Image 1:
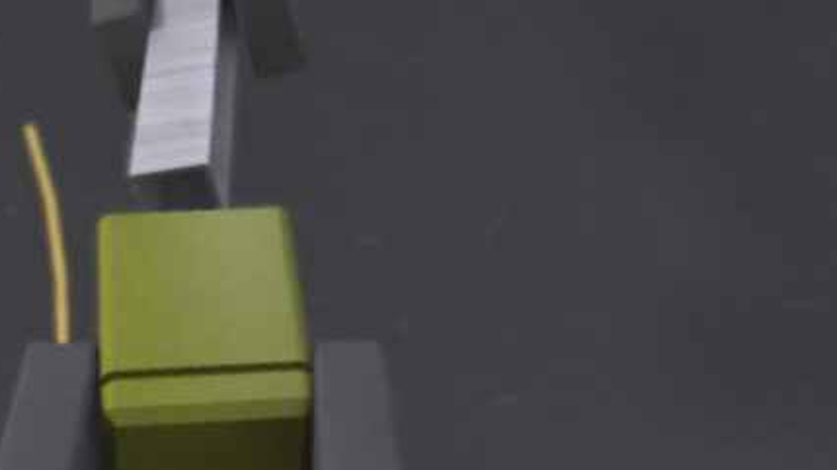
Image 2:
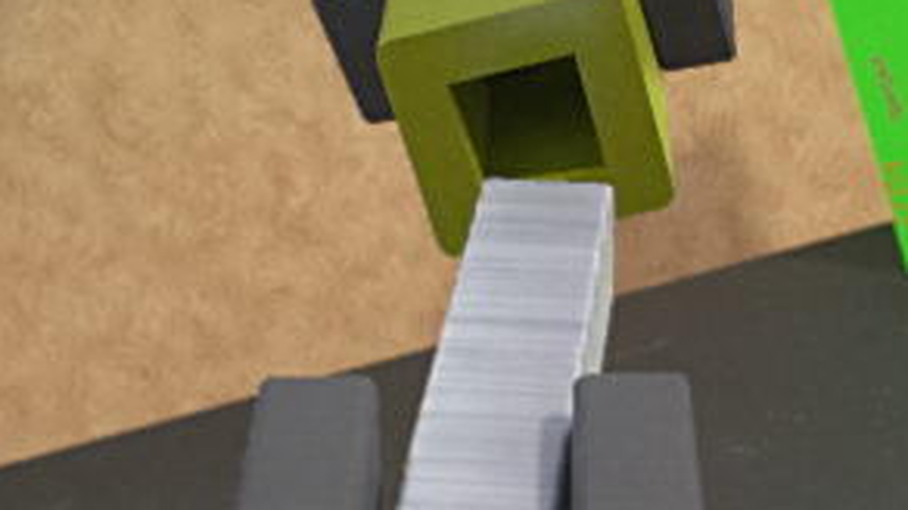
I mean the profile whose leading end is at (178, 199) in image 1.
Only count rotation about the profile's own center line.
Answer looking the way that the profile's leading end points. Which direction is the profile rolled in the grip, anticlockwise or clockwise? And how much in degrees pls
0°

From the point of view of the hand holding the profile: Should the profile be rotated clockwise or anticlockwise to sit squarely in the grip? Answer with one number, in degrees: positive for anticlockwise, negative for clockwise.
0

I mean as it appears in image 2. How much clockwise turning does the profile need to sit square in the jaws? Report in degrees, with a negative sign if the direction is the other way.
0
